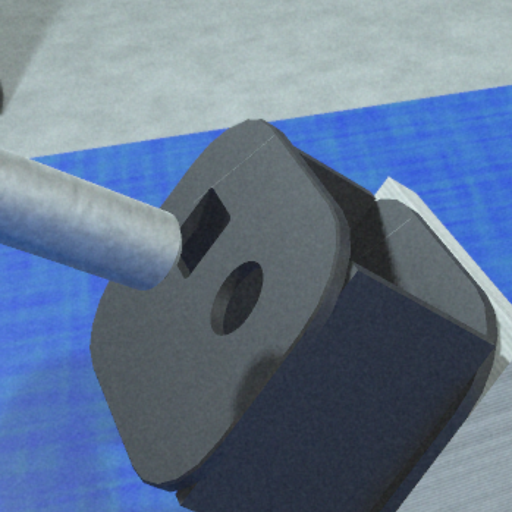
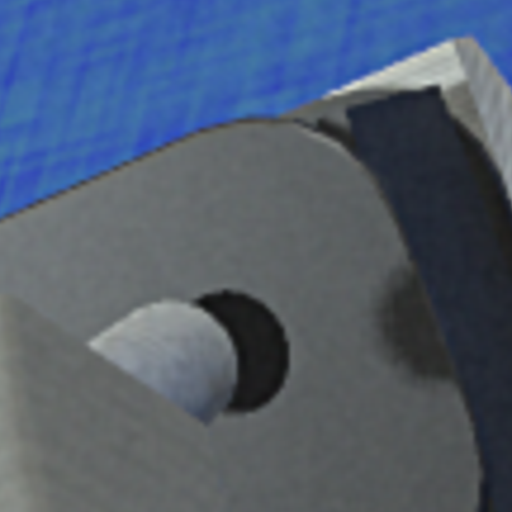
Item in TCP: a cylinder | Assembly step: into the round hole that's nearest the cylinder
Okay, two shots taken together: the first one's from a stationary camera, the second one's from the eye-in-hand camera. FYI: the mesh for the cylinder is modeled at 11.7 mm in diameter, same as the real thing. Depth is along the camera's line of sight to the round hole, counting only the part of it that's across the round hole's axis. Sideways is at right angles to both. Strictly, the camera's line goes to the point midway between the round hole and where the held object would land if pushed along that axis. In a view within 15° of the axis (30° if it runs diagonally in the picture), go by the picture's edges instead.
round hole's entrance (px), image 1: (236, 298)
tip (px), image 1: (164, 254)
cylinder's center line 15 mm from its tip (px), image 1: (76, 223)
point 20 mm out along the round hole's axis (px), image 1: (126, 241)
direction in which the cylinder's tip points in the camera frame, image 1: [0.62, 0.35, 0.71]
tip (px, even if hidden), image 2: (177, 362)
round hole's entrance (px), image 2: (230, 353)
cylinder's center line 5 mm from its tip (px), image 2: (163, 374)
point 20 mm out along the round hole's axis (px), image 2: (140, 396)
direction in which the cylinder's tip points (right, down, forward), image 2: [0.33, -0.27, 0.90]
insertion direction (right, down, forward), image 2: [0.49, -0.26, 0.83]
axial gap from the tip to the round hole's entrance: 15 mm
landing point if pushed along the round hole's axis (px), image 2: (242, 332)
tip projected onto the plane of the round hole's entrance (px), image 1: (246, 296)

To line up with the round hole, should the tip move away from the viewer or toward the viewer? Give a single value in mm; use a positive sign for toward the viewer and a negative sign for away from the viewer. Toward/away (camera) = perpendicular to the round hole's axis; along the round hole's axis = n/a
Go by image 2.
-2

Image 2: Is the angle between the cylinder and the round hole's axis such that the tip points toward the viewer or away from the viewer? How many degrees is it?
9 deg away

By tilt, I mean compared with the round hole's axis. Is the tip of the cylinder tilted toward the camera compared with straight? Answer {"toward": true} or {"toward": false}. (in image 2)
{"toward": false}

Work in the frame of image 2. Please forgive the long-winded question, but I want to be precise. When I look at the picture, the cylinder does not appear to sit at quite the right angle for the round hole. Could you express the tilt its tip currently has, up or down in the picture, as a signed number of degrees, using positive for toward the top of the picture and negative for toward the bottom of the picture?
+4°

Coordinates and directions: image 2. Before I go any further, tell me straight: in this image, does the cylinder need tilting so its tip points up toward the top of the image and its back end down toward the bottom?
No

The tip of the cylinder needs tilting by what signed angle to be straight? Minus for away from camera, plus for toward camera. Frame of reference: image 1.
+8°

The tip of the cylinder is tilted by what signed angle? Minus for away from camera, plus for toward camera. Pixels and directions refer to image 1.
-8°
